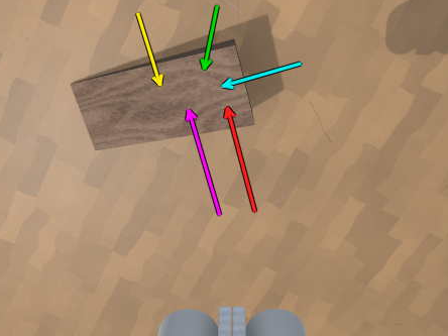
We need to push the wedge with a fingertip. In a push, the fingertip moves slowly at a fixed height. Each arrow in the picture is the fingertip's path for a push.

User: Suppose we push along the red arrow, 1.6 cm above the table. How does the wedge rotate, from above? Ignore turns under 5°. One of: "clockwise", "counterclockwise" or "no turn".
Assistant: counterclockwise
